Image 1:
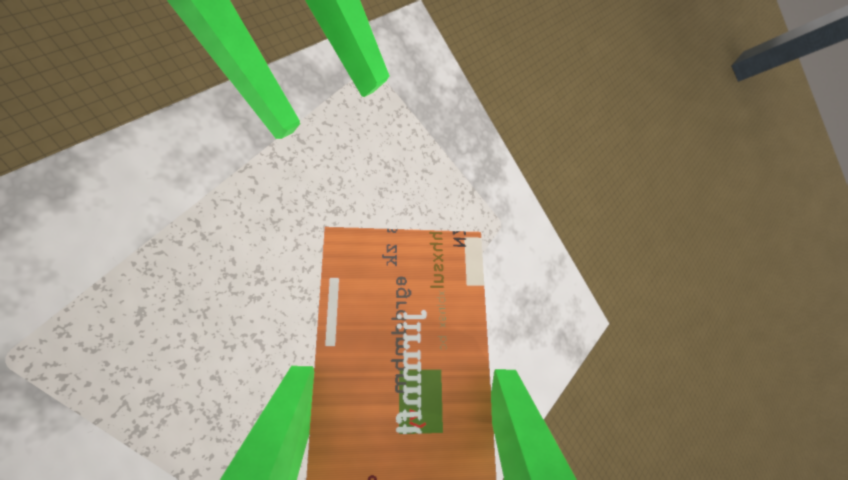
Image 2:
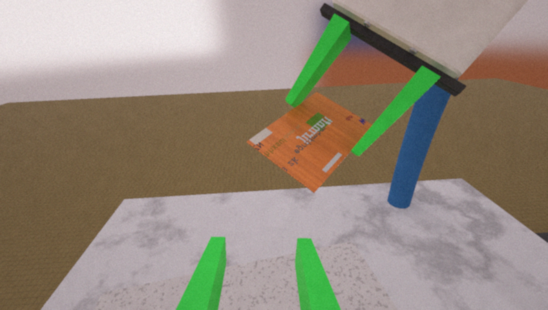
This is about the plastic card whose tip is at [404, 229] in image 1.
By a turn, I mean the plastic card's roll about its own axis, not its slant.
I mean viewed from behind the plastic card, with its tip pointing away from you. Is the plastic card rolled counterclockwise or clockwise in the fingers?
clockwise

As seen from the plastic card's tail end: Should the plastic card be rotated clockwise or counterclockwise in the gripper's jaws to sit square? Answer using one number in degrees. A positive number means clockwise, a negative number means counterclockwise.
-4.8

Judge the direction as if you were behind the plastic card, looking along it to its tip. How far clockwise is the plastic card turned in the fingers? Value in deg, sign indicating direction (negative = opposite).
4.8

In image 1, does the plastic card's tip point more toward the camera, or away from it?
away

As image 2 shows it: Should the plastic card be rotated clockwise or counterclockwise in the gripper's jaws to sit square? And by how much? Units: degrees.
4.8° clockwise
